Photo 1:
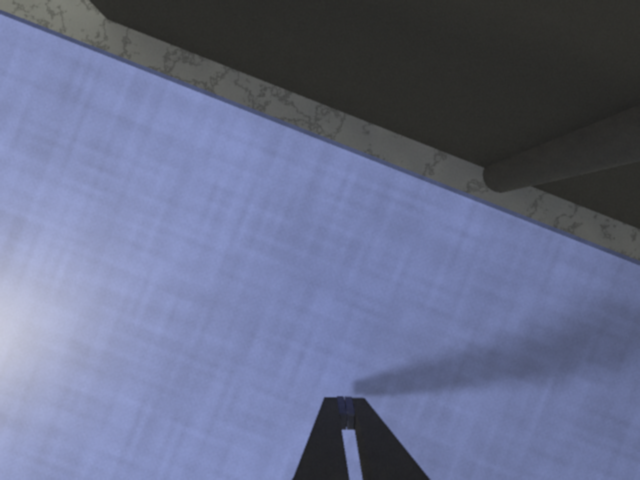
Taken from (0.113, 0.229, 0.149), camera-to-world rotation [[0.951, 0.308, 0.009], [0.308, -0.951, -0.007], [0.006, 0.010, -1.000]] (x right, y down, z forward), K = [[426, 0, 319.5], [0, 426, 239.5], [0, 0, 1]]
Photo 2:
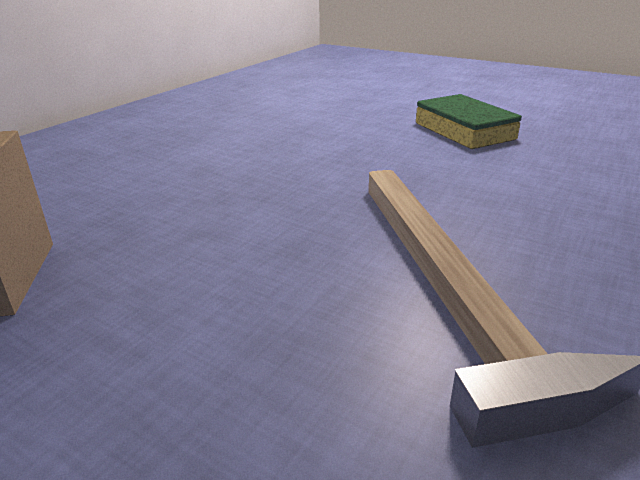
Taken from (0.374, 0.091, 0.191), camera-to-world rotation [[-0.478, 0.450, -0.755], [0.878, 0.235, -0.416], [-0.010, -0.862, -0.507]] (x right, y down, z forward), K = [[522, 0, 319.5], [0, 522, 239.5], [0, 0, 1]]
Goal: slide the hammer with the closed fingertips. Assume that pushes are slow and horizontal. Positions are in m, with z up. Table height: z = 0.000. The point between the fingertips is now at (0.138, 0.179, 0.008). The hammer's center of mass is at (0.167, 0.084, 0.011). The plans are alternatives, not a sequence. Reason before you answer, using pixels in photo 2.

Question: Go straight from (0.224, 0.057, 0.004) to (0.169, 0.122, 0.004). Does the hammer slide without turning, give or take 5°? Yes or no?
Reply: Center of mass: (518, 365)
Path: (422, 440) to (601, 406)
Looking along the push, its line passes 0.026 m right of the center of mass.
Pushing on the right turns it counterclockwise.
Answer: No

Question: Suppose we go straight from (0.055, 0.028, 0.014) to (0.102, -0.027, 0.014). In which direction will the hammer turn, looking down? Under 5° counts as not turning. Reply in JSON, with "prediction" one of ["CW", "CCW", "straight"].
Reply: Center of mass: (518, 365)
Path: (465, 230) to (362, 243)
Looking along the push, its line passes 0.121 m right of the center of mass.
Pushing on the right turns it counterclockwise.
Answer: {"prediction": "CCW"}
